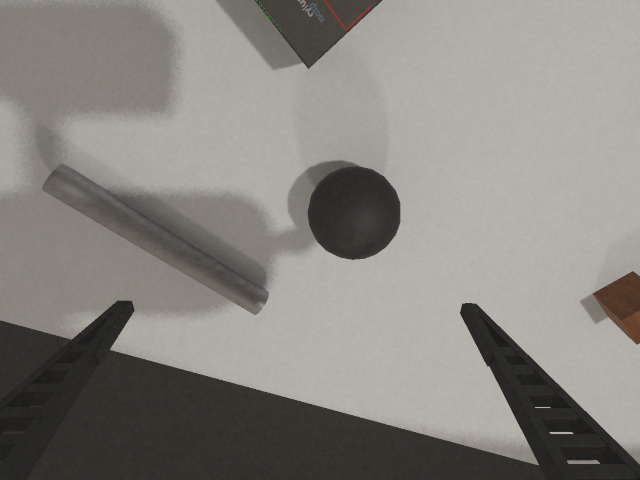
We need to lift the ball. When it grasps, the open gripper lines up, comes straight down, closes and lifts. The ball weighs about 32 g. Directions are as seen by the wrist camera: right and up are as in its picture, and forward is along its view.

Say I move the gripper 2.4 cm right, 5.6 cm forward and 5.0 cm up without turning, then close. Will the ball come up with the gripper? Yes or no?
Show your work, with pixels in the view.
Open fingertips: (245, 176) and (468, 180)
Their height above the table: 2.8 cm
Way in: clear.
The fingers overlap it by 0.9 cm from their tips.
They meet a corner or a slope.
That's too steep for friction to hold.
Answer: No

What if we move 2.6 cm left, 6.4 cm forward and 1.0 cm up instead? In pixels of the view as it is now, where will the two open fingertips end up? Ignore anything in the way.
(145, 261) and (359, 263)

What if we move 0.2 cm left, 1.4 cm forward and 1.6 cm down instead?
(147, 343) and (440, 345)

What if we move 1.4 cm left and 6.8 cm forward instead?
(173, 281) and (383, 283)

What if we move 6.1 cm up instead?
(133, 112) and (460, 118)
